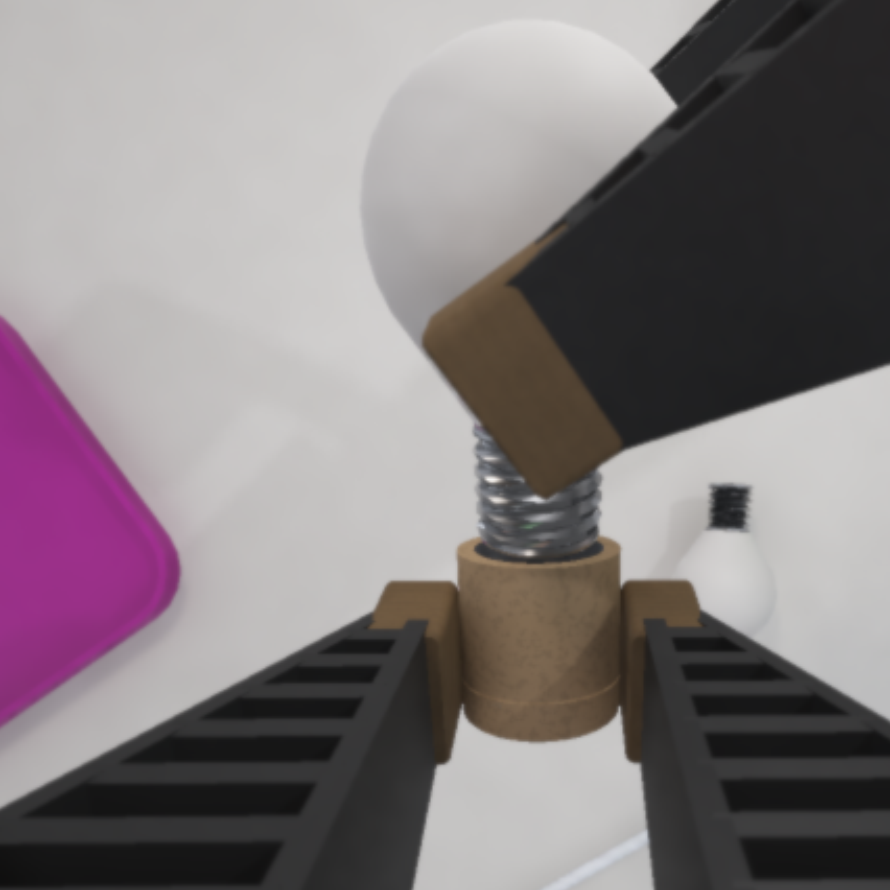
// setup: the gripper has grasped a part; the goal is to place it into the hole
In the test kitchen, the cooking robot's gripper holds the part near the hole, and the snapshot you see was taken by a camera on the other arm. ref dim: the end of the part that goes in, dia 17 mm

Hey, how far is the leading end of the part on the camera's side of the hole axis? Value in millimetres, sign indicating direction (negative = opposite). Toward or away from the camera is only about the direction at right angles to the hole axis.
0.4
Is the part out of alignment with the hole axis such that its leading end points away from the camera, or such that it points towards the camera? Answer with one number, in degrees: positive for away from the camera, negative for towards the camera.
14
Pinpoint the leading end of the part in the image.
(539, 533)
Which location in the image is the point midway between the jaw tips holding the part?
(495, 347)
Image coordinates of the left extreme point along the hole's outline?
(473, 548)
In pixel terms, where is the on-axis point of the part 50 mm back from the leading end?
(533, 112)
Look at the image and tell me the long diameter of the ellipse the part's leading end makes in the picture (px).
113 px
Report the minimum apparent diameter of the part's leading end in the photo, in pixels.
51 px
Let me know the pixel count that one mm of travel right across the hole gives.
7.3
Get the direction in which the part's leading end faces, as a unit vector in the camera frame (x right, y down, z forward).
[-0.01, 0.87, 0.50]
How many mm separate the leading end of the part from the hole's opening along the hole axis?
2.0 mm
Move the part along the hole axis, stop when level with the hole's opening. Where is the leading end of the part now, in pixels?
(539, 547)
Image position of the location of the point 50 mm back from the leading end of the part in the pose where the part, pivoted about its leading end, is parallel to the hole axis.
(533, 124)
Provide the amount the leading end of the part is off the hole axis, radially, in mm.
0.4 mm
